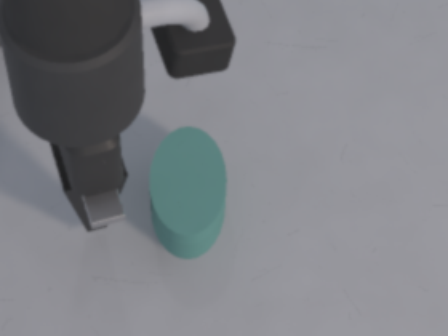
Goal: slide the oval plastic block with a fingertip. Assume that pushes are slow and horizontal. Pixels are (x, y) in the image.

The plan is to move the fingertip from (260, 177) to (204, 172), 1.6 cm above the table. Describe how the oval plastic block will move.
It slides, and turns counterclockwise by about 20° (seen from above).
